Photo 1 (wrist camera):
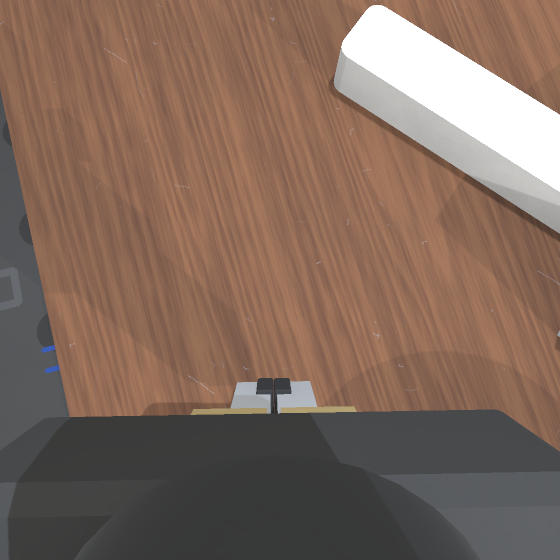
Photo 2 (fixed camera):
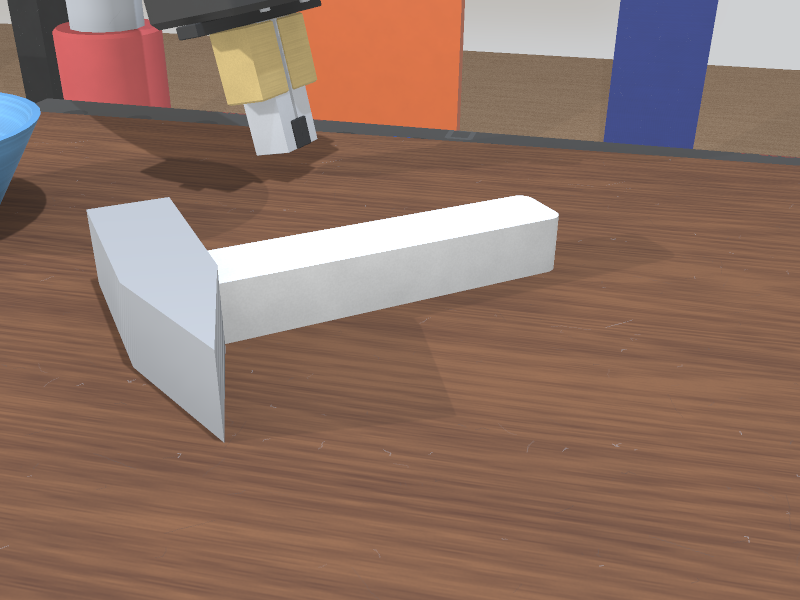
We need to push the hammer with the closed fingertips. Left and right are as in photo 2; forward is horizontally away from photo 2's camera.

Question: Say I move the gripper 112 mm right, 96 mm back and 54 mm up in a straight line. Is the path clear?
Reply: Yes.
